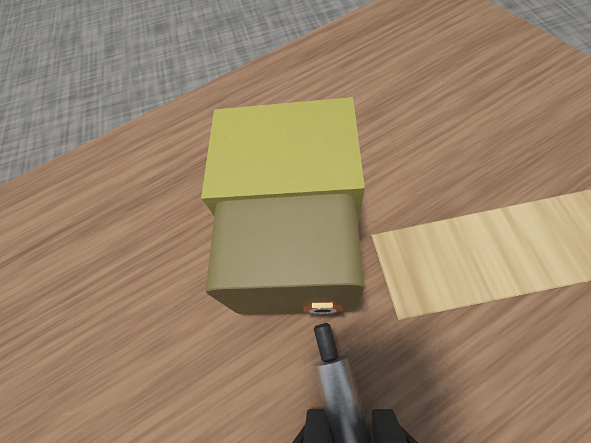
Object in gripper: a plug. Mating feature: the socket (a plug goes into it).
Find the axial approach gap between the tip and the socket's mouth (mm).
4 mm

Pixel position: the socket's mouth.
[322, 311]

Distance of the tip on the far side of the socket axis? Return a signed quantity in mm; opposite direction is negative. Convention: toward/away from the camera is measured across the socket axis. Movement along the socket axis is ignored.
1

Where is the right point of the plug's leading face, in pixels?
[327, 322]

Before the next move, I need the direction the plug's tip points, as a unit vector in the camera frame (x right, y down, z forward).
[-0.24, -0.93, 0.29]

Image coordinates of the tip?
[321, 324]

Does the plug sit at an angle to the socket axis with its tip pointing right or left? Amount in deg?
left, 13°

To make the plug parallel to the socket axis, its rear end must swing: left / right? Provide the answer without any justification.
left

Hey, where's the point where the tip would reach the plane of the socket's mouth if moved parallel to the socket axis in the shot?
[320, 311]

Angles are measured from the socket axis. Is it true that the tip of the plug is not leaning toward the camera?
No

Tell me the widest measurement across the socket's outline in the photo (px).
18 px

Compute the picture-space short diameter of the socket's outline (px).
3 px

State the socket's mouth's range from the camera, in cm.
10.5 cm
